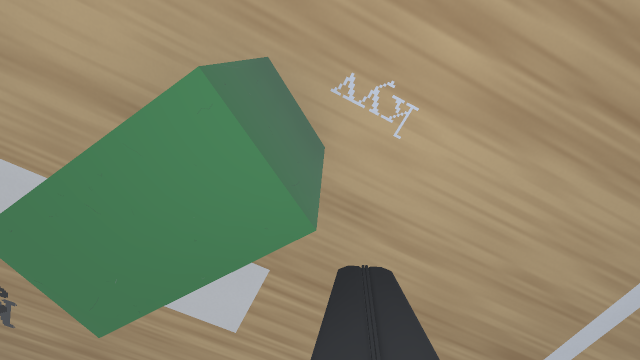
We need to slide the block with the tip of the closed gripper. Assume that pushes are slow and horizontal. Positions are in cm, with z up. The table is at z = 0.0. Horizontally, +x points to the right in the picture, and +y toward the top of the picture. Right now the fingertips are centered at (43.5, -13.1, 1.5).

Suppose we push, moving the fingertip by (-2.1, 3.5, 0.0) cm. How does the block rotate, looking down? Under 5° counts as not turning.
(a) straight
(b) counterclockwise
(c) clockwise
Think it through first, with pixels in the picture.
The push goes from (364, 271) to (282, 145).
In the picture, it goes mostly up.
The center of mass is at (194, 179). Projected to the push's height, it's at (205, 169).
The push's line passes right of the center of mass.
Pushing up, right of the center of mass, turns it counterclockwise.
Answer: b

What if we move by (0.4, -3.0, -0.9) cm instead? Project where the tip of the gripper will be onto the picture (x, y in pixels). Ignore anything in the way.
(367, 321)
